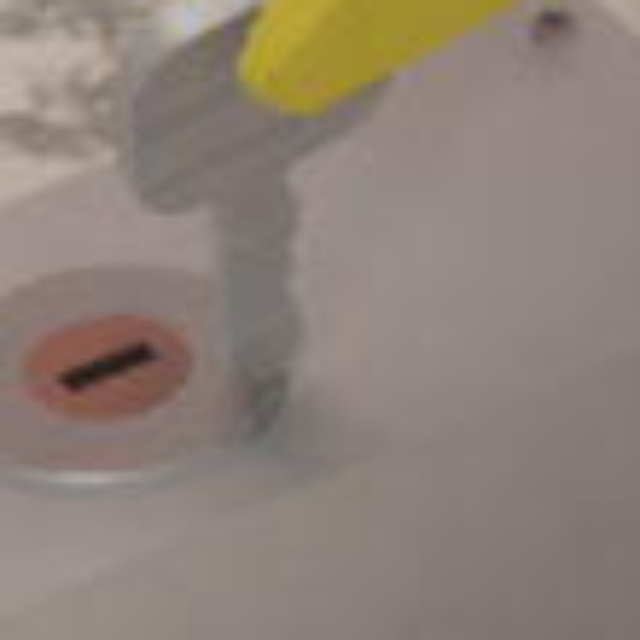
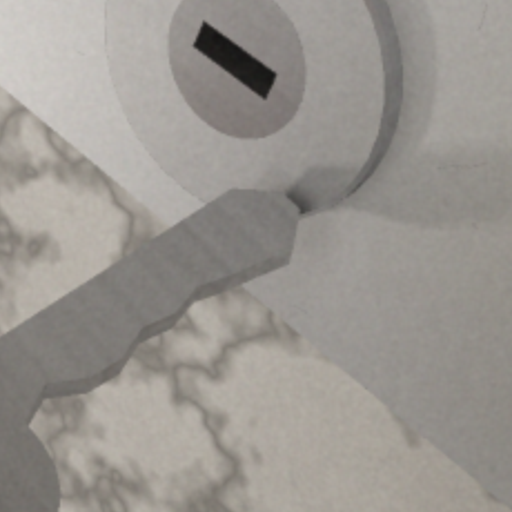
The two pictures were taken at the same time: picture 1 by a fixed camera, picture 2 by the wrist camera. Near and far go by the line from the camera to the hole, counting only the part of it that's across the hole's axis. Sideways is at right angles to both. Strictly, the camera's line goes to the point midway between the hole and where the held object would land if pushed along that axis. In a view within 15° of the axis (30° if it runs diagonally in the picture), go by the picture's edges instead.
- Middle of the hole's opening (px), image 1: (107, 367)
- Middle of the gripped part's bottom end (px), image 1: (265, 367)
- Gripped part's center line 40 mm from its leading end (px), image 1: (254, 65)
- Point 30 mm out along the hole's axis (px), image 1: (73, 46)
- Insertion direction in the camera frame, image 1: [0.06, 0.85, 0.52]
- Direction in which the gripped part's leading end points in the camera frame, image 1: [0.00, 0.63, 0.78]
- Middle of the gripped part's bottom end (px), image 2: (288, 208)
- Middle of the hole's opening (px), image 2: (234, 59)
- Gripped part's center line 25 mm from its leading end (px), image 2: (35, 377)
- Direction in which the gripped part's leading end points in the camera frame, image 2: [0.78, -0.38, 0.50]
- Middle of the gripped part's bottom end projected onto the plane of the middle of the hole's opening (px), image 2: (292, 205)
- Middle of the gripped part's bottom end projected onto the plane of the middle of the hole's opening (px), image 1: (265, 374)

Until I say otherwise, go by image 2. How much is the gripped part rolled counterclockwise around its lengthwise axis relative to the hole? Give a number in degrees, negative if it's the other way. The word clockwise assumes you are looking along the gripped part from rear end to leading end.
0

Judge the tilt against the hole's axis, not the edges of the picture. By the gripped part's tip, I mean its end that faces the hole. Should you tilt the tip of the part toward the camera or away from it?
away

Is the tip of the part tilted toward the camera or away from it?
toward

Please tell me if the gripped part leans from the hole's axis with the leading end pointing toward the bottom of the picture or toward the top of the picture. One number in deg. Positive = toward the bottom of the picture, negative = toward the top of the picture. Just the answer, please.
-3

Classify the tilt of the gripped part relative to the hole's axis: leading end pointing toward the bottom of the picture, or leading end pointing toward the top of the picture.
Up

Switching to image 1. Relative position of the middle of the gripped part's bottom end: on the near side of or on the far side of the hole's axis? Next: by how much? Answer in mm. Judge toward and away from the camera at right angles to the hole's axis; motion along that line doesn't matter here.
Near side, 3 mm

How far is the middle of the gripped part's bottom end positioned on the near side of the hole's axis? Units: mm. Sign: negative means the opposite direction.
3

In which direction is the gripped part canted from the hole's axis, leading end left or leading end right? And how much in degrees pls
Left, 1 degree
